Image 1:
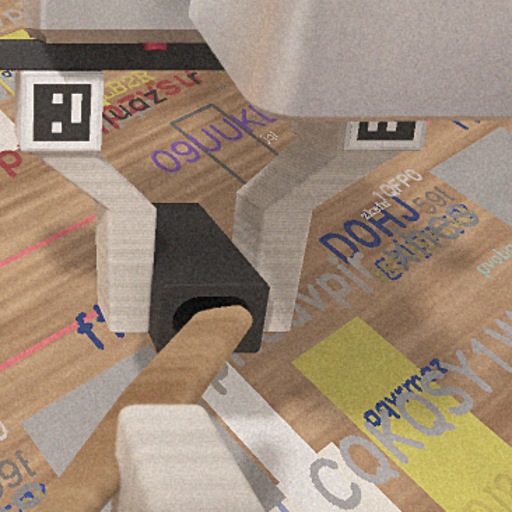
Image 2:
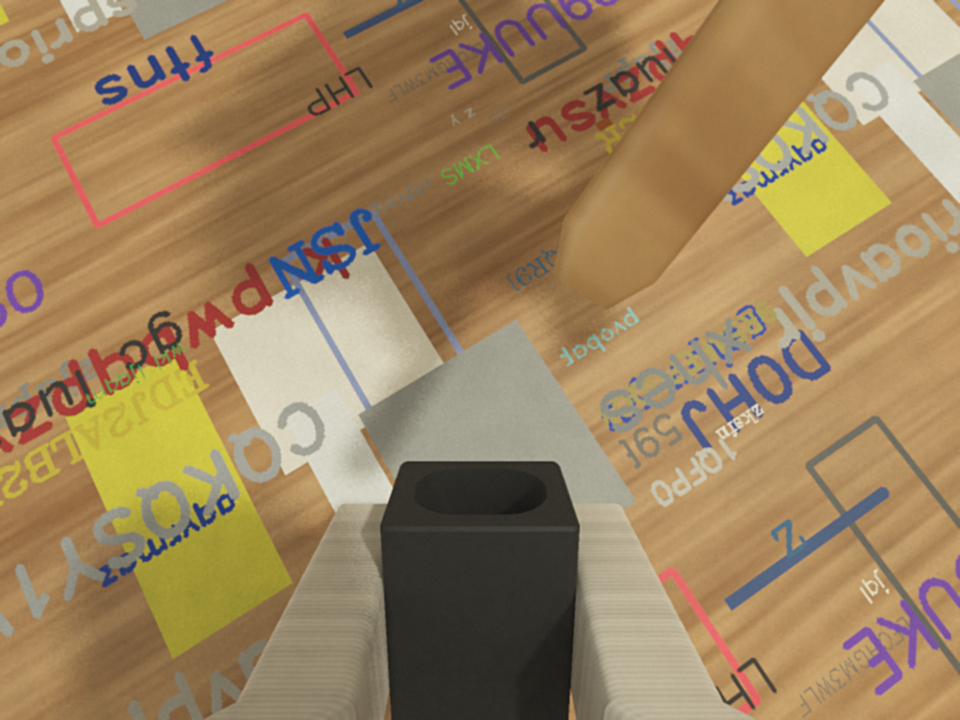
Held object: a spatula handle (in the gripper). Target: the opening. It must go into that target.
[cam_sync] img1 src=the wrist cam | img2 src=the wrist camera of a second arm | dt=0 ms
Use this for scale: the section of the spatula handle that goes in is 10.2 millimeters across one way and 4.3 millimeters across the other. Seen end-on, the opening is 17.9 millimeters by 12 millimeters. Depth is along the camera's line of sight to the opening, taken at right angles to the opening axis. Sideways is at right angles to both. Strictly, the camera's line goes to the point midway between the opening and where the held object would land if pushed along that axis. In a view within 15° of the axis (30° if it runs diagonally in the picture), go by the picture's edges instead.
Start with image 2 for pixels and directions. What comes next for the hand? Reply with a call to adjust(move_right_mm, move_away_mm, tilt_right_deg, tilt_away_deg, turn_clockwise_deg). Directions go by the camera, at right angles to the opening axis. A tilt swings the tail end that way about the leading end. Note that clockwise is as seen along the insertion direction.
adjust(-9.9, 17.1, -34, 5, 22)
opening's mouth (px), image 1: (212, 320)
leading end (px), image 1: (227, 313)
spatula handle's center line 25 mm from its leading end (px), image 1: (183, 367)
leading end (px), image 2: (580, 292)
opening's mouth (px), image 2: (479, 489)
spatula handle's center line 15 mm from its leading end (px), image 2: (706, 127)
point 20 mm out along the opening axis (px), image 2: (479, 342)
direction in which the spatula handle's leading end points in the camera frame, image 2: [-0.55, 0.77, 0.32]
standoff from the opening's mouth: 28 mm
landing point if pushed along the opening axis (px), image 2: (565, 581)
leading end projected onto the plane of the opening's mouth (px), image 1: (182, 247)
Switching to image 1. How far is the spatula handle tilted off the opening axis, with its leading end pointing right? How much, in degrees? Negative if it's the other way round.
+23
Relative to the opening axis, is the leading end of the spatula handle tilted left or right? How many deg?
23° right
